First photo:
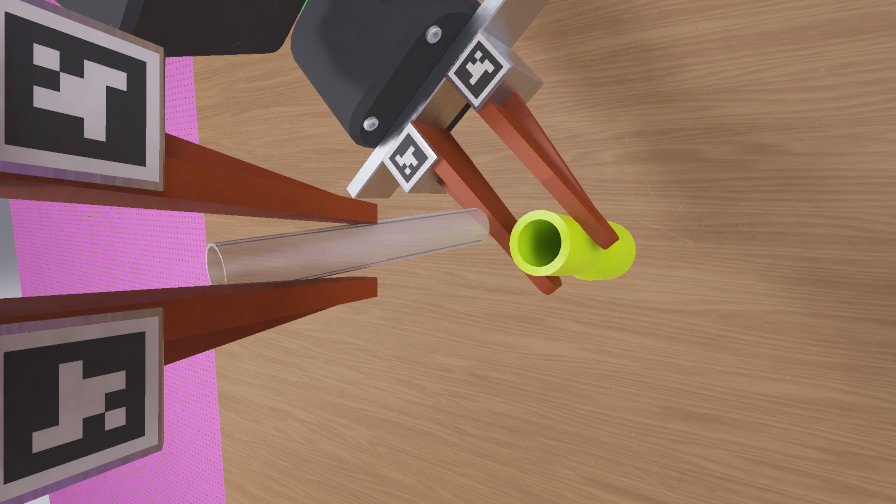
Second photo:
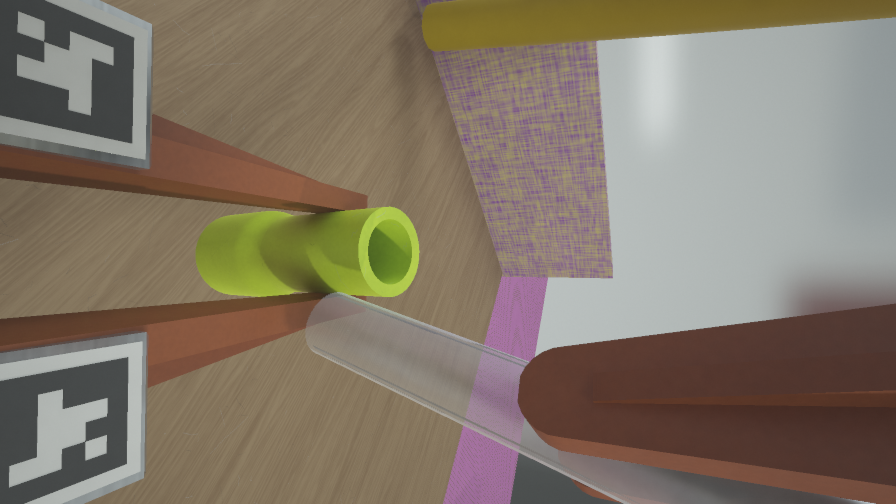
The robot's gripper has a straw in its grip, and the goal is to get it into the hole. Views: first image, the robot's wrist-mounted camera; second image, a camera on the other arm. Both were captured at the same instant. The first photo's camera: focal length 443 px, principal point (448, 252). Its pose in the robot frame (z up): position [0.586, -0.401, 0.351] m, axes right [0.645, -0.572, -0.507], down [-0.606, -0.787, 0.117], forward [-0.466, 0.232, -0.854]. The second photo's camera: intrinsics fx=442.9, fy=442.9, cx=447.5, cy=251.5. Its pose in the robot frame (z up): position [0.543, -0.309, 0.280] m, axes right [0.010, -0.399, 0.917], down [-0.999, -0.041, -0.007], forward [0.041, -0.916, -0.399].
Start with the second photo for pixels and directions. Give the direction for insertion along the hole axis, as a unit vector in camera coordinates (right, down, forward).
[-0.82, 0.01, 0.57]

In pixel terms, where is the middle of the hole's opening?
(391, 251)

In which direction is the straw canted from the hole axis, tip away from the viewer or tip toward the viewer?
Toward

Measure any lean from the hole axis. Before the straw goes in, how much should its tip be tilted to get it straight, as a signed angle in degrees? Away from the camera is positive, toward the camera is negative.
+4°

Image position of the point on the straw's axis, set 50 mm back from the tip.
(647, 458)

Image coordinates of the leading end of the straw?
(331, 323)

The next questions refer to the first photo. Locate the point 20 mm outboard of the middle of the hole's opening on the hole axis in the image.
(501, 238)

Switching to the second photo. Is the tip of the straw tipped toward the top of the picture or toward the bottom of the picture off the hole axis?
Up

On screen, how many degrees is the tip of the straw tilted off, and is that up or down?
13°, up

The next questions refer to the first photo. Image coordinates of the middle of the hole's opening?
(538, 243)

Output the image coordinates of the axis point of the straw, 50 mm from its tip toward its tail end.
(325, 251)

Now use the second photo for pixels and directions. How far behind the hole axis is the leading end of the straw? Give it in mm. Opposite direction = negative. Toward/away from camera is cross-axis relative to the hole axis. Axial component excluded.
-15.7

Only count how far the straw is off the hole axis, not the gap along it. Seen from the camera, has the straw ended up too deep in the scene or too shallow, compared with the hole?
Too shallow

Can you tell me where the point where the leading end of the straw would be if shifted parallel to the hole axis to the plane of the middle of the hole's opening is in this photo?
(325, 322)

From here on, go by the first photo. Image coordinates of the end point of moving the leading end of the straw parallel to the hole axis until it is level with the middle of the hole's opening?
(478, 226)

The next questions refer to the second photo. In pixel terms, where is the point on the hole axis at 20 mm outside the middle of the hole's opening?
(476, 250)

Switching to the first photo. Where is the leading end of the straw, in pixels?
(475, 225)

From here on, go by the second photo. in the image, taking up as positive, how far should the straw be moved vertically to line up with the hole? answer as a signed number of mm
+13.4 mm

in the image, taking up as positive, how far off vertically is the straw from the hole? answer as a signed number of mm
-13.4 mm
